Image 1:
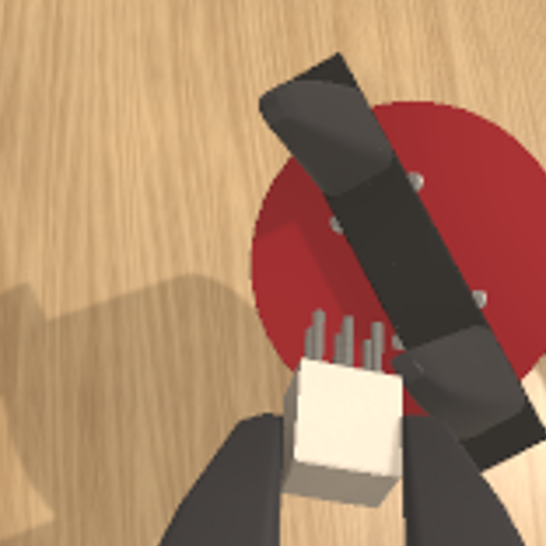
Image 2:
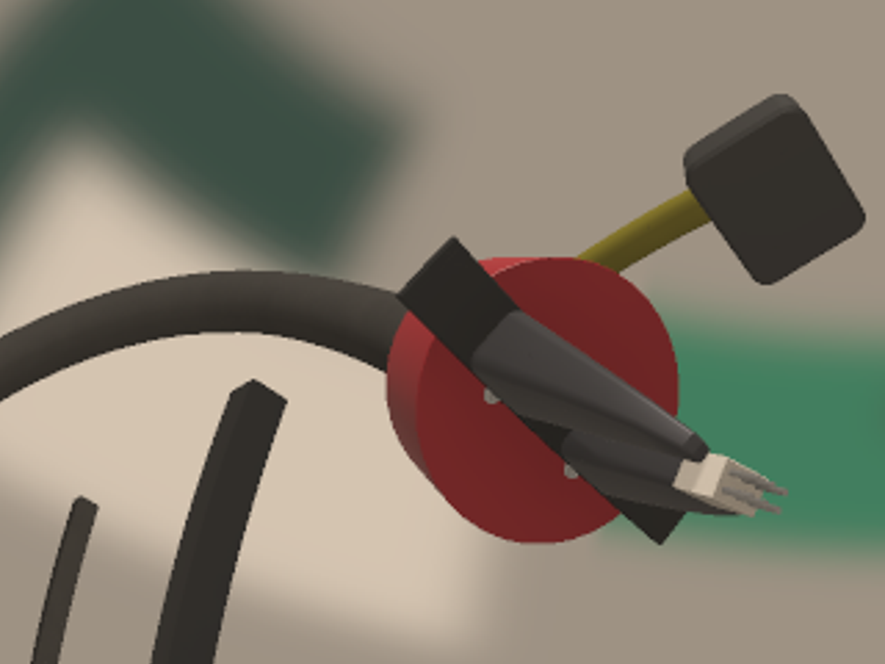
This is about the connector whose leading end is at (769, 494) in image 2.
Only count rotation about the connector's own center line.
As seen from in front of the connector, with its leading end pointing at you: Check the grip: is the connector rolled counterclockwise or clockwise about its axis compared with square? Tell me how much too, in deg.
16 deg counterclockwise
